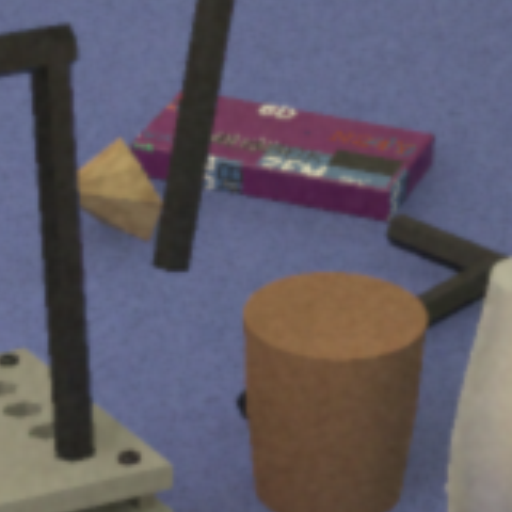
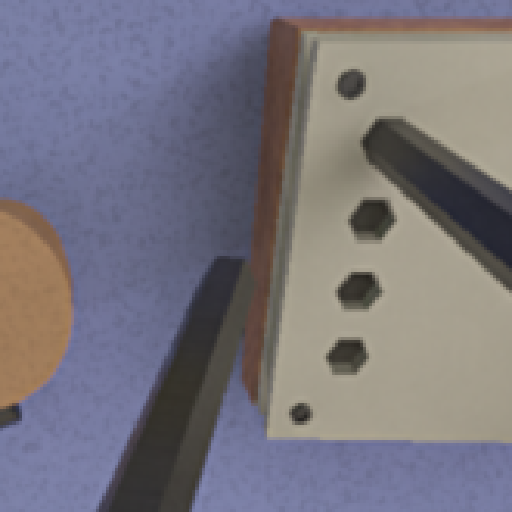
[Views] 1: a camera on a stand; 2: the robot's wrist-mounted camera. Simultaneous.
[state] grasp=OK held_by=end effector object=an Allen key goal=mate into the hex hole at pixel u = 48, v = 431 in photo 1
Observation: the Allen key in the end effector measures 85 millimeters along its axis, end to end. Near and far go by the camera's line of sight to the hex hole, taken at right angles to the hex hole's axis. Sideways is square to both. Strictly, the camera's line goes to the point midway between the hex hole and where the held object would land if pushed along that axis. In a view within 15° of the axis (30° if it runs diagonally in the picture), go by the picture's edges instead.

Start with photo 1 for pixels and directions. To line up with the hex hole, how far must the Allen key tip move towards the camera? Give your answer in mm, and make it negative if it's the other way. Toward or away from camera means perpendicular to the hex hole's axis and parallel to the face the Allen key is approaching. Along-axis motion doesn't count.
10.2
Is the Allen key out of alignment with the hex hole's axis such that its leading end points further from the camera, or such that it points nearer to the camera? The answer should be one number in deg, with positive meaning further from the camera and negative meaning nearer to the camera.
-5.8
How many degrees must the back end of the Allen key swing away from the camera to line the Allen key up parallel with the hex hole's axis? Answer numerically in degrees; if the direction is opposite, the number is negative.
-5.8
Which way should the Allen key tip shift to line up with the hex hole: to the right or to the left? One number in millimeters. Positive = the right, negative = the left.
-23.0
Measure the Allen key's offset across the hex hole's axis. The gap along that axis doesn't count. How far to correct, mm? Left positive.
23.0 mm
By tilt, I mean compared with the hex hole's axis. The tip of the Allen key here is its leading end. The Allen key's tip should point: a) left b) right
b
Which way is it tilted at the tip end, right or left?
left
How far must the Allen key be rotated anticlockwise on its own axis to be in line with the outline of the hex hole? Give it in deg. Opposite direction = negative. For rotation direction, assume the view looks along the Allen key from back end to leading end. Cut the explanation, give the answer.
0.0
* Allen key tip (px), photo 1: (170, 268)
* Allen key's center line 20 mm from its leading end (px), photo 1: (189, 158)
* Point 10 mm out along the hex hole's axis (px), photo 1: (45, 378)
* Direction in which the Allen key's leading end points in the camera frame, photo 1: [-0.18, 0.96, 0.20]
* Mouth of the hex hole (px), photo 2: (372, 220)
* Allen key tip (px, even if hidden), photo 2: (229, 279)
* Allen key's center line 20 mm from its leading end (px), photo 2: (206, 341)
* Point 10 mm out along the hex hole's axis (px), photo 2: (389, 240)
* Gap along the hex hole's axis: 25.3 mm
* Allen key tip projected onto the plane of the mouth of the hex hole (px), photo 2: (211, 222)
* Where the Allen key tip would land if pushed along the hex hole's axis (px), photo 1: (177, 400)
